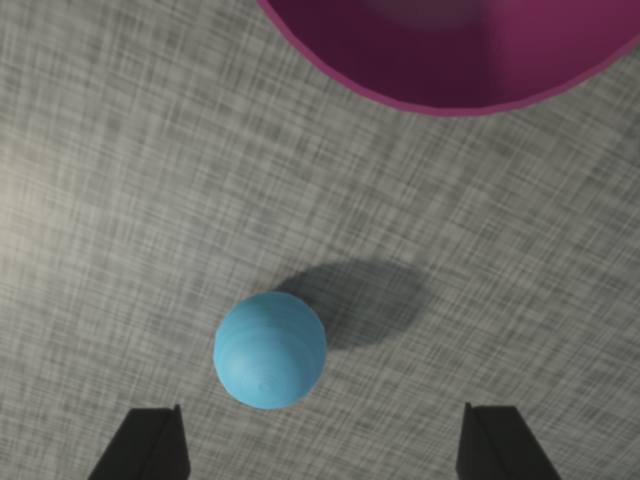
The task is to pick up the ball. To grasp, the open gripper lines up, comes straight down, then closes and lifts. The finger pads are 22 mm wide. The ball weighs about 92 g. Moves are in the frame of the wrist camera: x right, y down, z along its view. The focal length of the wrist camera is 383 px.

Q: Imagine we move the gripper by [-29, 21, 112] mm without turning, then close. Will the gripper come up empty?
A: Yes
